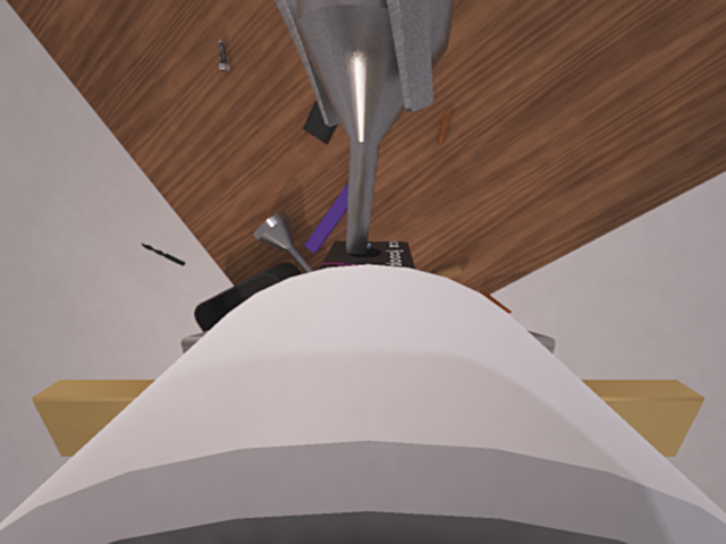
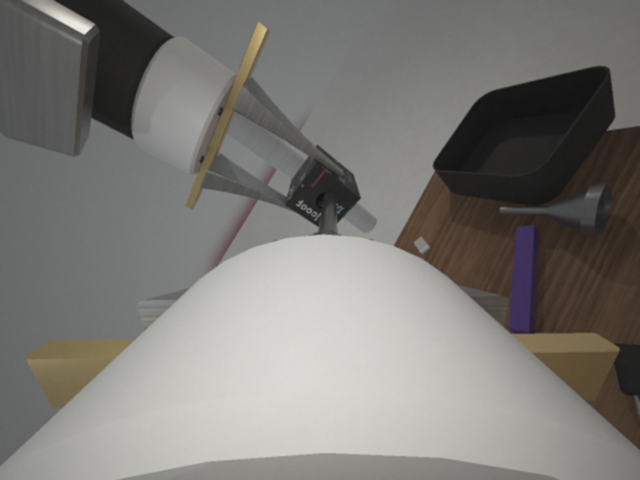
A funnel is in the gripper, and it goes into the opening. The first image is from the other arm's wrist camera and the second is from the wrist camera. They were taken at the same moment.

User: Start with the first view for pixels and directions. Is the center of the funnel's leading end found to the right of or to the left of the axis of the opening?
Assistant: left
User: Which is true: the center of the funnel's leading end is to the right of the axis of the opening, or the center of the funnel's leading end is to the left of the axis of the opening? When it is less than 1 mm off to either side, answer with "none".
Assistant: left
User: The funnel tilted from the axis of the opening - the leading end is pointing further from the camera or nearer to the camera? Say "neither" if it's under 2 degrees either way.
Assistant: neither
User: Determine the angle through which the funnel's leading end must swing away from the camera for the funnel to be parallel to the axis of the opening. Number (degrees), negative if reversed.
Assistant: -1
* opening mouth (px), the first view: (365, 252)
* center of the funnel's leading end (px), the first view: (356, 251)
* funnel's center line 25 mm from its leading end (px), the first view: (360, 199)
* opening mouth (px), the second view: (325, 201)
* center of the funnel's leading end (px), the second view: (329, 198)
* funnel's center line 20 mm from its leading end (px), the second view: (329, 212)
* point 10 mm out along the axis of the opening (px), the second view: (326, 207)
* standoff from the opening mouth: 1 mm
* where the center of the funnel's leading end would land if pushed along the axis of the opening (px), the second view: (329, 197)
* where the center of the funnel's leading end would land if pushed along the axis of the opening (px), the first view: (356, 252)
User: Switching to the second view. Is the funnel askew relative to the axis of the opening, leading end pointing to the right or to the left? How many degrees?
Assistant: 4 degrees right
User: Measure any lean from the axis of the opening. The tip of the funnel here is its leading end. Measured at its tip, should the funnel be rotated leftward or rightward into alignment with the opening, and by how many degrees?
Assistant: Leftward, 4°
